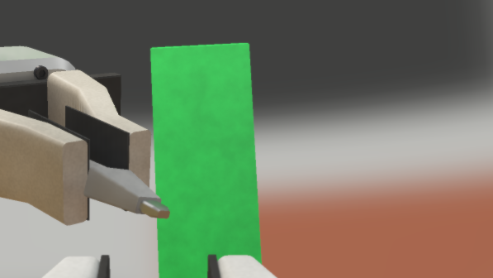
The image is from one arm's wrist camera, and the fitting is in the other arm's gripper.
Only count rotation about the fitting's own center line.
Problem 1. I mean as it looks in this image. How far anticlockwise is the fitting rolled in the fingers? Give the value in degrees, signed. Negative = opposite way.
-15

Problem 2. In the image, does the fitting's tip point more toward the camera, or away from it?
toward
